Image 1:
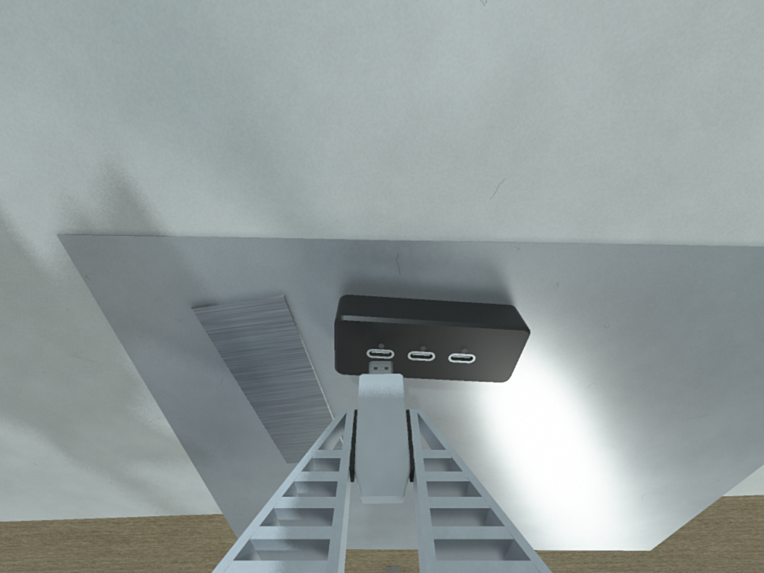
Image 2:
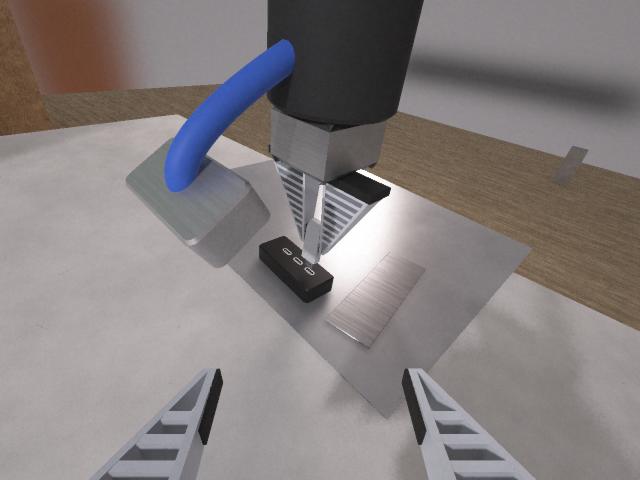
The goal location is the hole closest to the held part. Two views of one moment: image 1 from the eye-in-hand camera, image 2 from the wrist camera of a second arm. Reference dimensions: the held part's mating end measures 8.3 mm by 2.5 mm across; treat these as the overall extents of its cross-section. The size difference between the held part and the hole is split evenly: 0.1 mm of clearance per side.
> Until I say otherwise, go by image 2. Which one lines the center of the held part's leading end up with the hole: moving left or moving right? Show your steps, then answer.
Leading end at (308, 266), hole at (309, 271)
Gap along the axis ≈ 5.9 mm
Pushed straight in, it lands at (308, 271)
Its miss has a component of 1.4 px left
Scale that way ≈ 1.23 px/mm
Offset = 1.4 / 1.23 = 1.1 mm
Answer: right
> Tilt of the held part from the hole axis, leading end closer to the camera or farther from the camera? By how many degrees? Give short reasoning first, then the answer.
Leading end at (308, 266)
30 mm back along its center line: (315, 234)
If it were straight, that would be at (312, 235)
The difference has a component of 1.8 px farther from the camera
At about 0.75 px/mm, that's 1.8 / 0.75 = 2.4 mm
Its rear end leans asin(2.4 / 30) = 5° that way, so its leading end points closer to the camera
Answer: closer, 5°
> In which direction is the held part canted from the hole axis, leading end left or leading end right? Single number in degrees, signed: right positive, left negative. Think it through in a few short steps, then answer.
Leading end at (308, 266)
30 mm back along its center line: (315, 234)
If it were straight, that would be at (312, 235)
The difference has a component of 2.2 px right
At about 1.34 px/mm, that's 2.2 / 1.34 = 1.6 mm
Its rear end leans asin(1.6 / 30) = 3° that way, so its leading end points left
Answer: -3
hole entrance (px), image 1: (380, 353)
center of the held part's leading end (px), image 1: (380, 362)
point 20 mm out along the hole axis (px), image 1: (380, 399)
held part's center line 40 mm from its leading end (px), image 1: (382, 494)
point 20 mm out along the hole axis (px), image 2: (312, 251)
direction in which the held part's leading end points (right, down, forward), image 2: [-0.17, 0.85, 0.51]
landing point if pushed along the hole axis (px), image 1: (380, 350)
